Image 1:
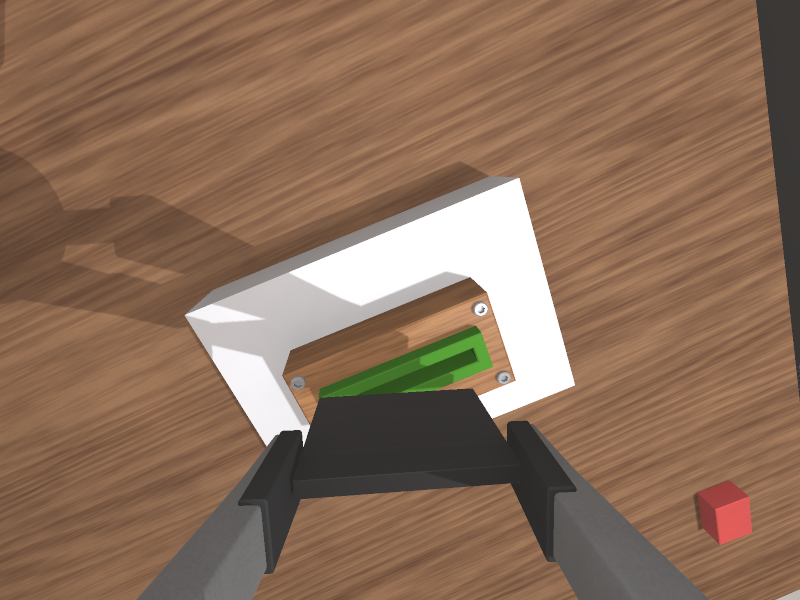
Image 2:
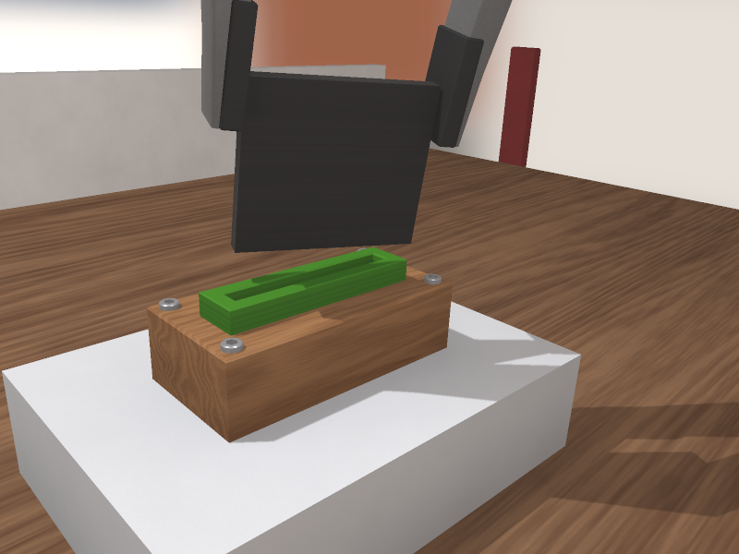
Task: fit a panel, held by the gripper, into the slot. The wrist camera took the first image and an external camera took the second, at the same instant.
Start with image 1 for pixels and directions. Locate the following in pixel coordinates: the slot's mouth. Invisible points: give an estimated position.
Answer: (407,382)

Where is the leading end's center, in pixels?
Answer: (397,399)

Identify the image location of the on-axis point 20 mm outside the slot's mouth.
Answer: (413,408)

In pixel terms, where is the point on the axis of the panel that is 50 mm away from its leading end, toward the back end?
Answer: (406,467)

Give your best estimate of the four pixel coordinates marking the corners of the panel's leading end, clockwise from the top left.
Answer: (319,397), (472,388), (472,400), (320,410)

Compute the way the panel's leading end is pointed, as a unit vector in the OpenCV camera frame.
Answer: [-0.06, -0.16, 0.98]

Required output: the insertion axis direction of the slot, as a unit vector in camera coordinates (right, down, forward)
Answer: [-0.11, -0.31, 0.94]

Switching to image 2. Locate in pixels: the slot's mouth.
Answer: (311,274)

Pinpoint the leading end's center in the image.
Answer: (325,244)

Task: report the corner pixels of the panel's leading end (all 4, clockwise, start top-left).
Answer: (230,245), (404,237), (410,244), (234,253)

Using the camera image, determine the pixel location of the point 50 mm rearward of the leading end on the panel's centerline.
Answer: (342,101)

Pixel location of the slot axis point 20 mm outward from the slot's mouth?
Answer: (311,218)

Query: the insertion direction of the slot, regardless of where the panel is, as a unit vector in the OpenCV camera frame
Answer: [-0.04, 0.93, 0.36]

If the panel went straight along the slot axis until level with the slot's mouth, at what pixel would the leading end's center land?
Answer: (324,270)

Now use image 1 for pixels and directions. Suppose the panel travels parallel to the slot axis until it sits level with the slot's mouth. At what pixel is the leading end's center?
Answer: (394,387)

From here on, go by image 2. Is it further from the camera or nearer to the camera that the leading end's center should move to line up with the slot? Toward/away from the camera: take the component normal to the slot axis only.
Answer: nearer

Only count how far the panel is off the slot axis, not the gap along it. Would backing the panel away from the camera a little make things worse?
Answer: Yes

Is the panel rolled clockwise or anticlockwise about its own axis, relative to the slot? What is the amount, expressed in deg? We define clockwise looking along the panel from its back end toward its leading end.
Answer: clockwise, 20 degrees

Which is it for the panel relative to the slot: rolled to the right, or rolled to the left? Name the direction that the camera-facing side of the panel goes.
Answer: left

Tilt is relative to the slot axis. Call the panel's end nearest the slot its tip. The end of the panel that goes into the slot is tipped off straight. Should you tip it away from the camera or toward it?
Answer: toward

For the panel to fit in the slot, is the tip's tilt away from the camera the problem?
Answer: Yes

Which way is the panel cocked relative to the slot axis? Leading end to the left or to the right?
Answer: left

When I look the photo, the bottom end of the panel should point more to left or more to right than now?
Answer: right

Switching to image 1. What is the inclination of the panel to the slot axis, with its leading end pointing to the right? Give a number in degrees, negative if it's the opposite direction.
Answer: 1

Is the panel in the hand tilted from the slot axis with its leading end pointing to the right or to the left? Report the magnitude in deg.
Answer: right, 1 degree
